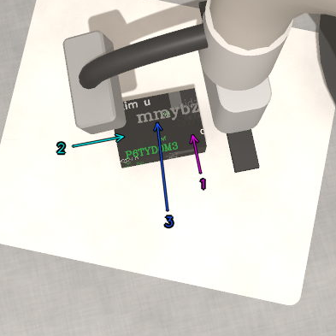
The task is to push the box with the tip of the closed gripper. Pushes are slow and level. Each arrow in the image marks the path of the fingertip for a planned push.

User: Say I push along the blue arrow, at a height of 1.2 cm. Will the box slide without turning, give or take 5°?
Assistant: Yes
